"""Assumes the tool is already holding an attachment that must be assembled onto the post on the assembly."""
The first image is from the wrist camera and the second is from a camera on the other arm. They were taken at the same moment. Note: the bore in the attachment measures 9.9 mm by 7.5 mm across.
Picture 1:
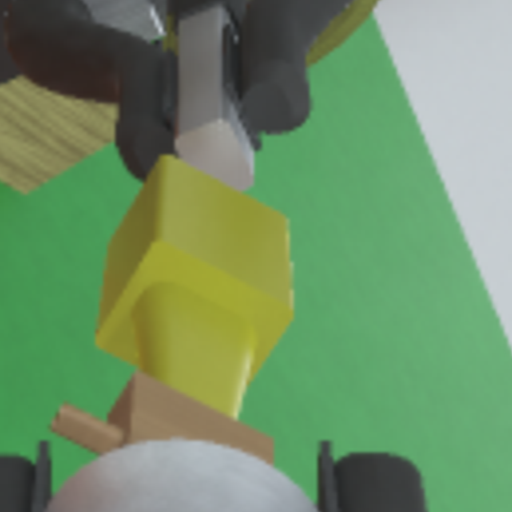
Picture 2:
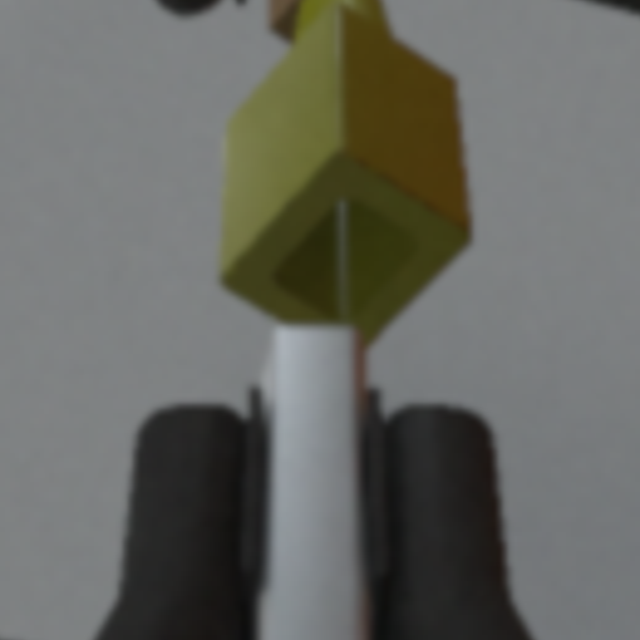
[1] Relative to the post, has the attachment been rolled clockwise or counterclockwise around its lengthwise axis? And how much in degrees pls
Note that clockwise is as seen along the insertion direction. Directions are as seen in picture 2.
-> counterclockwise, 37°
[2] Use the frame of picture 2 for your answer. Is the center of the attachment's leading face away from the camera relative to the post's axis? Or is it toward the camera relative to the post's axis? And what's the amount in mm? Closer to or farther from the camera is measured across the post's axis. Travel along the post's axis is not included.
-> away, 0.1 mm
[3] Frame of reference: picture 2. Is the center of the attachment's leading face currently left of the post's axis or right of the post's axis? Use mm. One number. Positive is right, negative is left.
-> 2.2
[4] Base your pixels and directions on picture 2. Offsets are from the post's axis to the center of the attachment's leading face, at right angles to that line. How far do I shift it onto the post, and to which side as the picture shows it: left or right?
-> 2.2 mm to the left
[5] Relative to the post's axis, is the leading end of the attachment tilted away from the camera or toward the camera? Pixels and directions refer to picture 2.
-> away
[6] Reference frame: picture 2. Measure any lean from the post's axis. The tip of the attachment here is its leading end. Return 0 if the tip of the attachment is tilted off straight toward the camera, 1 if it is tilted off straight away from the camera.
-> 1
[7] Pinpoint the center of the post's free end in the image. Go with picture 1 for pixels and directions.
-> [214, 162]
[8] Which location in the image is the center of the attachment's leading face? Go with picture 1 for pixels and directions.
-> [197, 233]
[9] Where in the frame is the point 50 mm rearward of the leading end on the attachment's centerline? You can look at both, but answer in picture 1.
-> [188, 482]
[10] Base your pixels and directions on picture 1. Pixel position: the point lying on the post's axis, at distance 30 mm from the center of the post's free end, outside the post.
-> [217, 291]
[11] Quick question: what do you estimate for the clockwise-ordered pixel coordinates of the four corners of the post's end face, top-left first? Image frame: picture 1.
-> [170, 138], [226, 116], [258, 185], [203, 206]
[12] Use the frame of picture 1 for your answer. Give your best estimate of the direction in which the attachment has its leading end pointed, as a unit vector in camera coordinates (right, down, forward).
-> [0.03, -0.47, 0.88]
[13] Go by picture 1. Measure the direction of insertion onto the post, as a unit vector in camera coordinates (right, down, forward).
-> [0.02, -0.52, 0.85]
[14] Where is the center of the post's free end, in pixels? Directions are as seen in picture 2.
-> [315, 382]
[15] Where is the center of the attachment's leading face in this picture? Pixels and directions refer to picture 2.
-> [345, 261]
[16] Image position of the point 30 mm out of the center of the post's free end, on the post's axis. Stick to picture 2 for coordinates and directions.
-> [316, 162]
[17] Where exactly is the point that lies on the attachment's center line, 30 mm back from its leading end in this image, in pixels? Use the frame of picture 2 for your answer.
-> [339, 54]
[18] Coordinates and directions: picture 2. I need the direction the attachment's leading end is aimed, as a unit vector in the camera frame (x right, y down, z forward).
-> [0.00, 0.57, -0.82]
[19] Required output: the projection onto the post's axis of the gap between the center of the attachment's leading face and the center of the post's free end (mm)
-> 15.6 mm
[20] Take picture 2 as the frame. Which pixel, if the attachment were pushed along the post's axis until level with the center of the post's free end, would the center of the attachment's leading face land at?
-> [347, 384]
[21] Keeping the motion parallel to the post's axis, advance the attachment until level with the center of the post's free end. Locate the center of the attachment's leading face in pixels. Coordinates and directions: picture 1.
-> [197, 169]
